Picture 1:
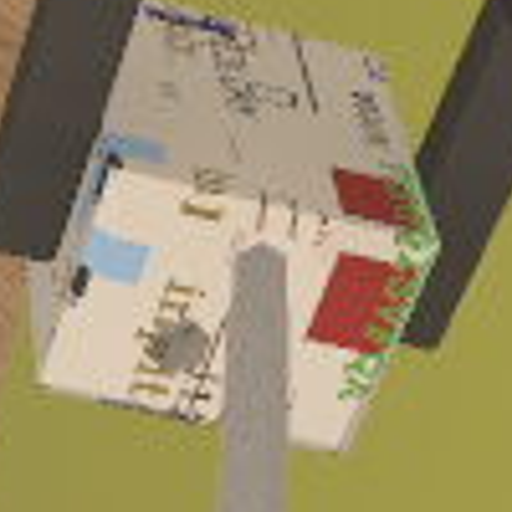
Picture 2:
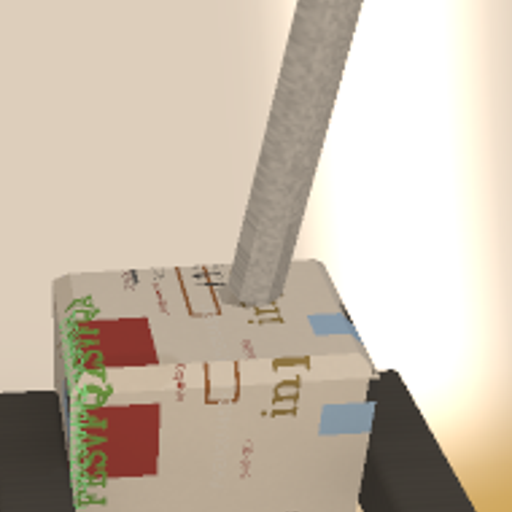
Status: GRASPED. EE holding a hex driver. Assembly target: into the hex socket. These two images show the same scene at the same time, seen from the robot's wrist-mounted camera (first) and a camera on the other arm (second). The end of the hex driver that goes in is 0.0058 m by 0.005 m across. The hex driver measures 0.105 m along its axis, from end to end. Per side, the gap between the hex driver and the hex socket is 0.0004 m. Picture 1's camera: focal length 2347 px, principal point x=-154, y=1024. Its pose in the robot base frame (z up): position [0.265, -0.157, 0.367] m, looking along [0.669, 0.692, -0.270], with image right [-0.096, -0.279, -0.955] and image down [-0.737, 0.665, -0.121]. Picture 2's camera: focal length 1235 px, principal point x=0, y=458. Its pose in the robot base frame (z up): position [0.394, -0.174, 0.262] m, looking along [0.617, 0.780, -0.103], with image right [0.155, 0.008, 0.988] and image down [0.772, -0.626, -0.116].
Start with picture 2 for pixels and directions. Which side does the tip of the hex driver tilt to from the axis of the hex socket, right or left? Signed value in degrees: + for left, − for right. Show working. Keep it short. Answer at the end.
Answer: Tip at x=253, y=293
30 mm back along its center line: x=326, y=13
If it were straight, that would be at x=281, y=11
The difference has a component of 45.7 px right
At about 11.19 px/mm, that's 45.7 / 11.19 = 4.1 mm
Its rear end leans asin(4.1 / 30) = 8° that way, so its tip points left
=> 8

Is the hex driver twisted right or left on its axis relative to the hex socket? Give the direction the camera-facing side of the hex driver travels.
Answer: right

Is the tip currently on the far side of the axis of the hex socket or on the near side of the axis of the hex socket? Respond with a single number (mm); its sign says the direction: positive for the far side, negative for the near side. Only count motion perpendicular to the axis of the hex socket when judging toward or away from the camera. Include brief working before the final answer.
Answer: Picture 2: tip at x=253, y=293, hex socket at x=243, y=294
Picture 1: tip at x=260, y=268, hex socket at x=179, y=346
Let g be the gap along the axis, d the offset away from picture 2's camera, and s the offset to the right in picture 2
s ≈ 1.2 mm
In picture 2 it looks 0.1 mm out along the axis: 0.86 g + 0.52 d = 0.1
In picture 1 it looks 8.7 mm across the axis (right is positive): -0.66 d - 0.75 s = 8.7
Solving: g = 8.9 mm, d = -14.5 mm
=> -14.5
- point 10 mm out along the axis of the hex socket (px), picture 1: x=188, y=398
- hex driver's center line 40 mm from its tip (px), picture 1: x=252, y=482
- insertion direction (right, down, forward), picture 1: [0.01, -0.72, 0.70]
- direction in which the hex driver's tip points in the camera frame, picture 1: [0.14, -0.68, 0.72]
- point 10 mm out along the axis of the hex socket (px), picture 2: x=249, y=219
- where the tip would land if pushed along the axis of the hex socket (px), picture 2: x=246, y=362
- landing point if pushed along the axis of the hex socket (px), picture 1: x=250, y=224
